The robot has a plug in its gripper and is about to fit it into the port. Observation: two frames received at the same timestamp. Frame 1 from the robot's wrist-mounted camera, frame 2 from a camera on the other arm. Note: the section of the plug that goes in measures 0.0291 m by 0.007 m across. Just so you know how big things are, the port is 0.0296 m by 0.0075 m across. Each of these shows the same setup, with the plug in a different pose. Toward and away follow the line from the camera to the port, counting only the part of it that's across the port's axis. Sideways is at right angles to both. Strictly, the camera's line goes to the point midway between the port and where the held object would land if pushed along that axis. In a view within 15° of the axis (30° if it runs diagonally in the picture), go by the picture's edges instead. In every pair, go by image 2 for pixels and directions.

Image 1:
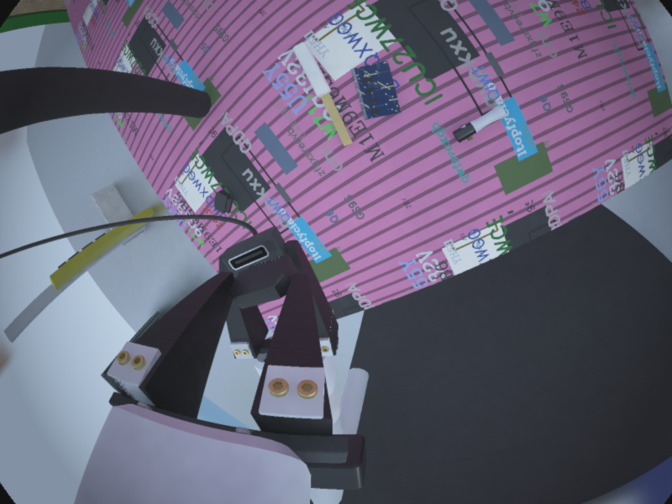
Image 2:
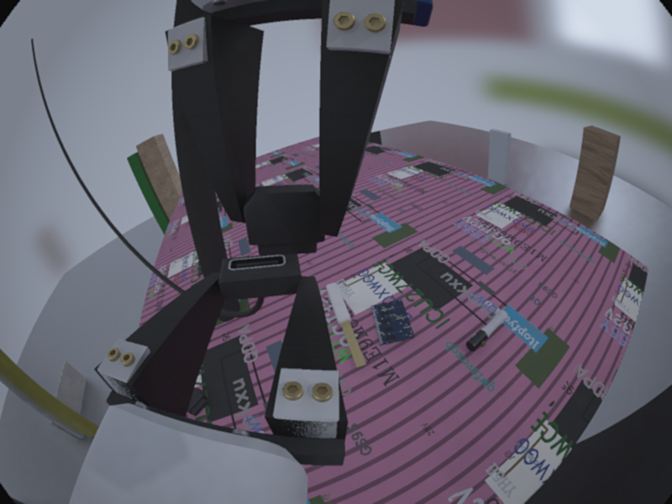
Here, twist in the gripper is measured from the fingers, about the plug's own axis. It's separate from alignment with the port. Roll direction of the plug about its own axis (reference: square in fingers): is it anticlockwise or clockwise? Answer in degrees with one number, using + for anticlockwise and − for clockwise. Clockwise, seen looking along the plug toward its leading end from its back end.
20

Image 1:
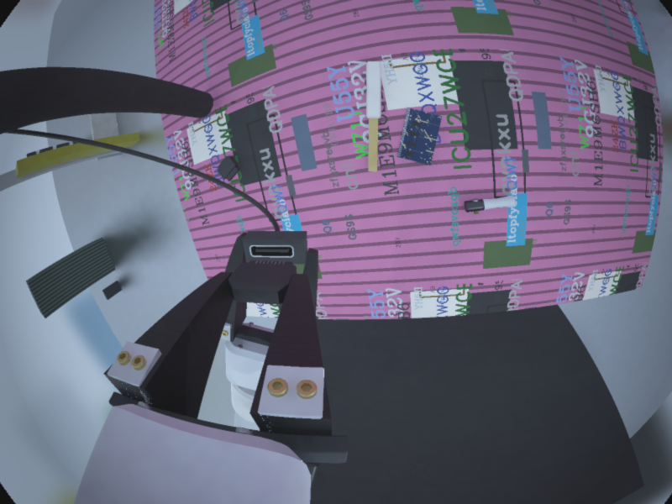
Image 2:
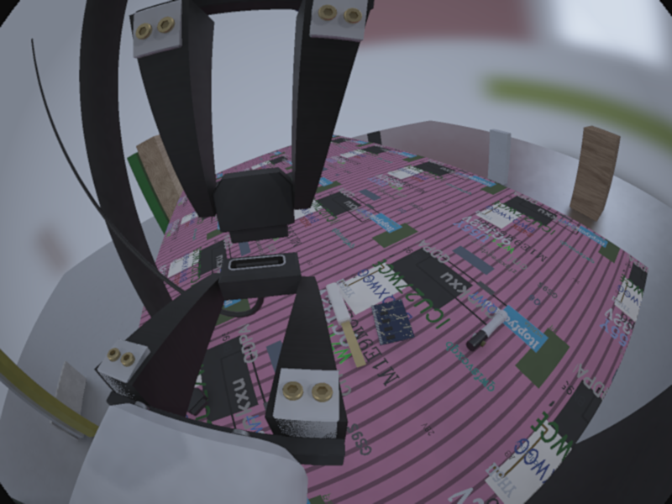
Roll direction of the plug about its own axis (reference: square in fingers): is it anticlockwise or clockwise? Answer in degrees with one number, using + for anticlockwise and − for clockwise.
0

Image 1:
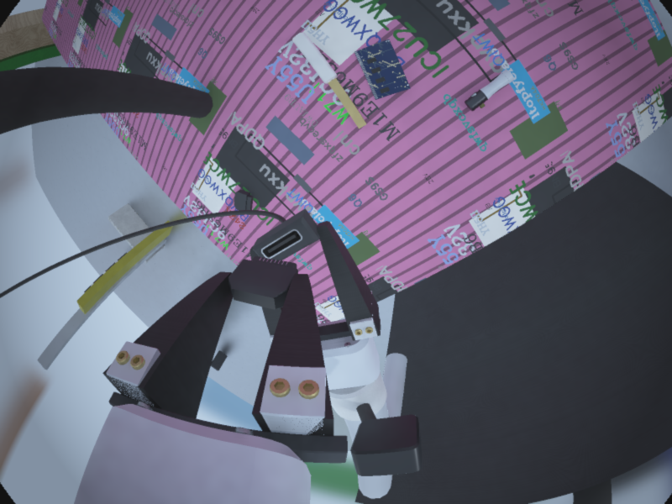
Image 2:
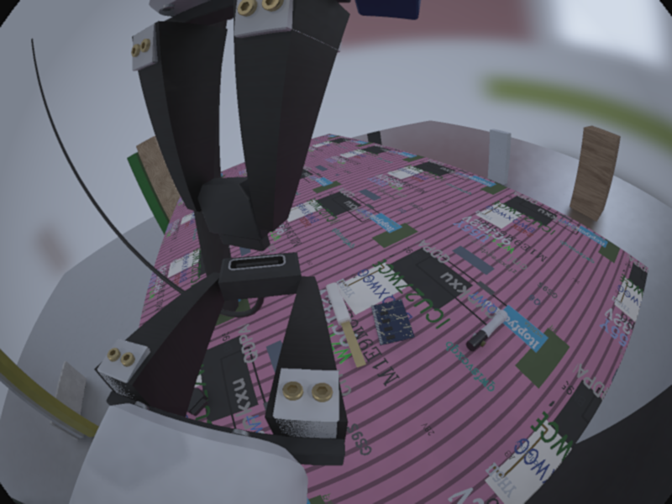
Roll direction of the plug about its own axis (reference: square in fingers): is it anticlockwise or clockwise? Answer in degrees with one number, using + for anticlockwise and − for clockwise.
-3

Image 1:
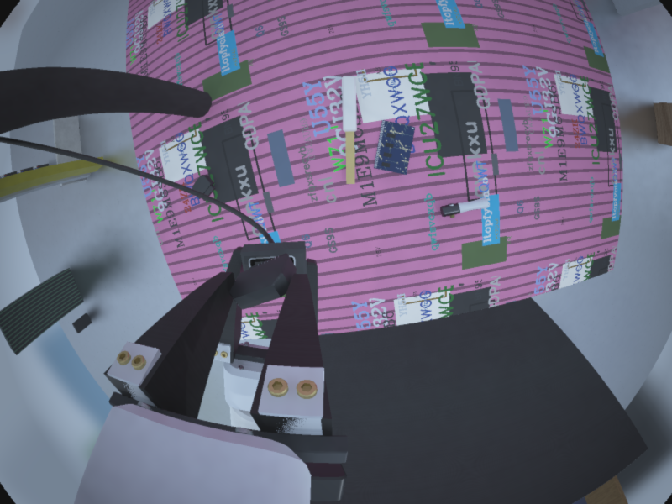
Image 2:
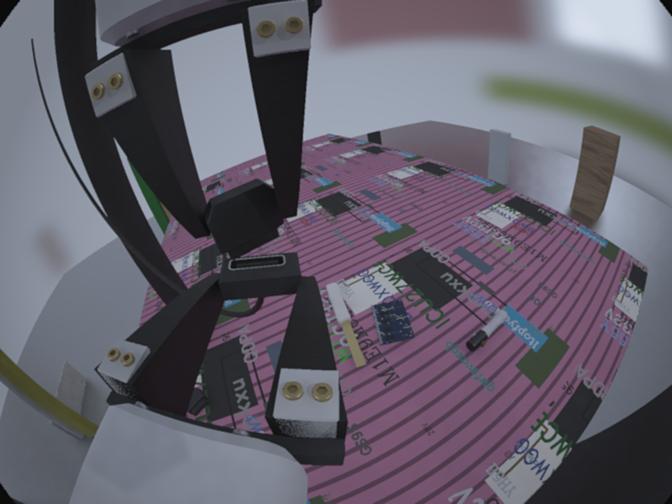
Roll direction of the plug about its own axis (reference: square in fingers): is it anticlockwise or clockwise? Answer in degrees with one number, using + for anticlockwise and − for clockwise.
23

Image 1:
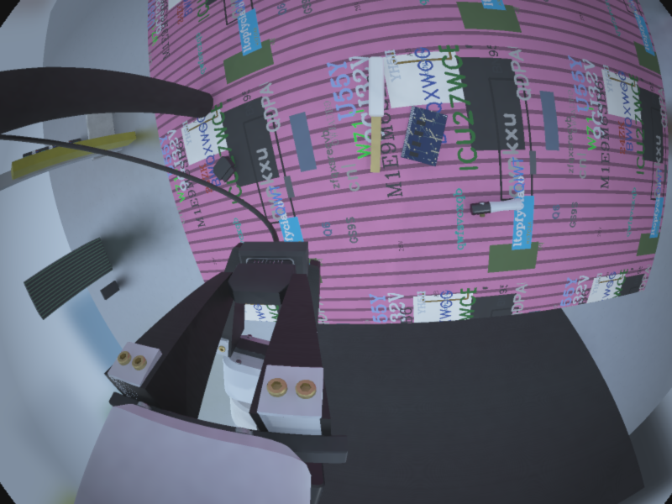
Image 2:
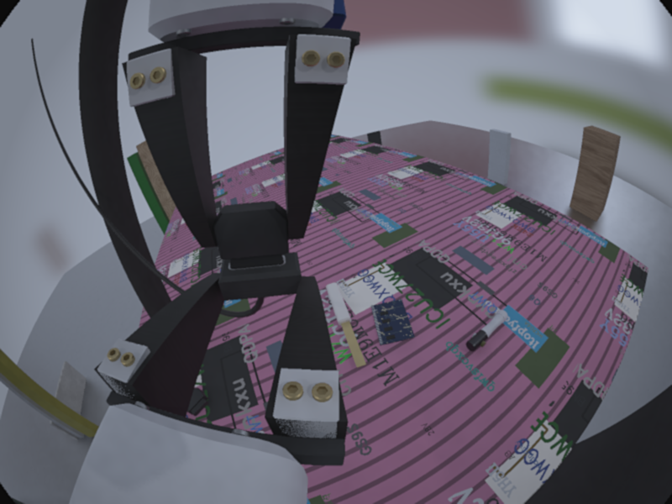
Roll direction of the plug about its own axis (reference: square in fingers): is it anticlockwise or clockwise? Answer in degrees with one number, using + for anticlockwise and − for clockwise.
0

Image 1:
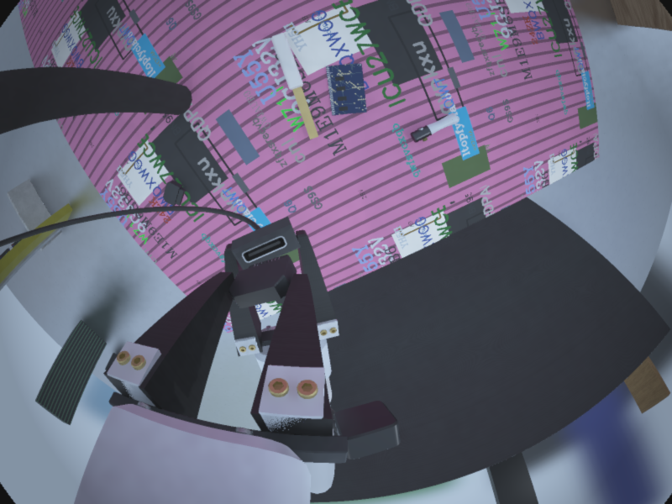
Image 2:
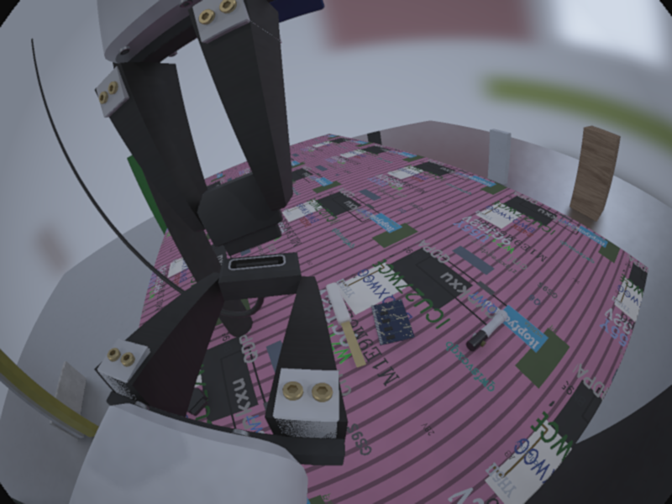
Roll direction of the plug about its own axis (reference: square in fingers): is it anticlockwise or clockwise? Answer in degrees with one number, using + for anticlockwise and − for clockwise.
19
